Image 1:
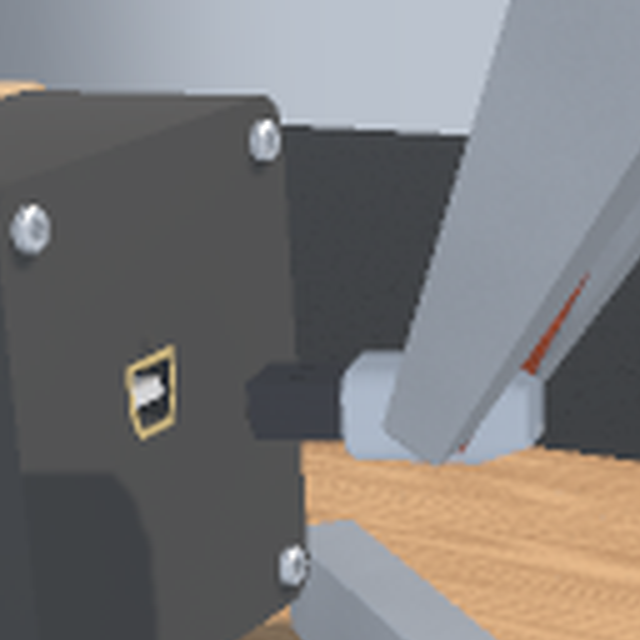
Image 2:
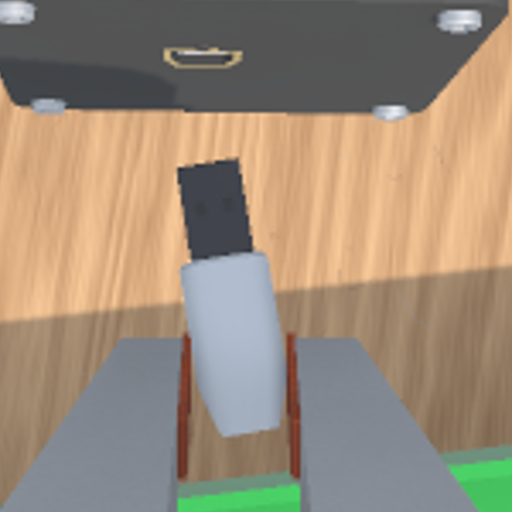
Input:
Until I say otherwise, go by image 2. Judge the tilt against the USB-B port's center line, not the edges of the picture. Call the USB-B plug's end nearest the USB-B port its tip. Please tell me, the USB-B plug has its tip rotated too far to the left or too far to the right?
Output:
Too far to the left.
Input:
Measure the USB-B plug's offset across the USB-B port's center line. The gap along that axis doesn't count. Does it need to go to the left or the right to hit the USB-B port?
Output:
left
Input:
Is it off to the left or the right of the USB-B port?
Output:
right
